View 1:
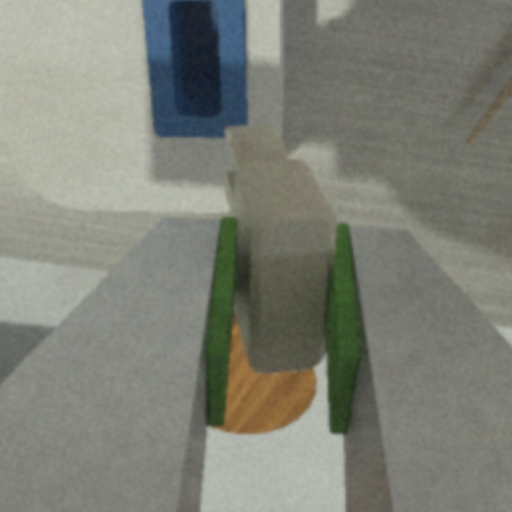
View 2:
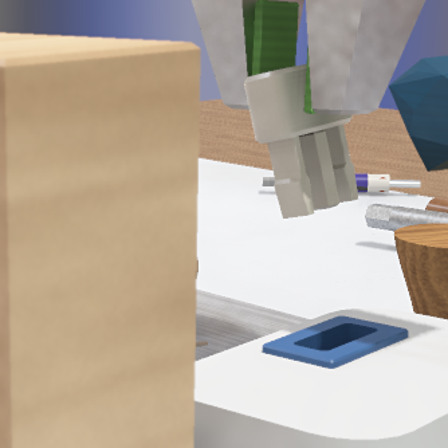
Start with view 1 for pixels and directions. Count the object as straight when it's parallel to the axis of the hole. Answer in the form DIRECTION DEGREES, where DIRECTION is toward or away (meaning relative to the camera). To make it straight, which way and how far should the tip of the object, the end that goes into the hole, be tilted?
toward 6
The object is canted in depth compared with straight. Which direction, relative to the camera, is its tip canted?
Away from the camera
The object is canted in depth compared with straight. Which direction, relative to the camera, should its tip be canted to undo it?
Toward the camera
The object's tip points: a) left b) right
a
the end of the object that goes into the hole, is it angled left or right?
left
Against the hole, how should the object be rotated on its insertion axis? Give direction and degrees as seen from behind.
Anticlockwise 3°
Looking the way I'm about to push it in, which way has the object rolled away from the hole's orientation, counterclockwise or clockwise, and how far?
Clockwise, 3°.
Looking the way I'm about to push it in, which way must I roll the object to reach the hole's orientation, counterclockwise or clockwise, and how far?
Counterclockwise, 3°.
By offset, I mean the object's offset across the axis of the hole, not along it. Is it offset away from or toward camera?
Away
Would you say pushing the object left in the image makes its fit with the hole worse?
No
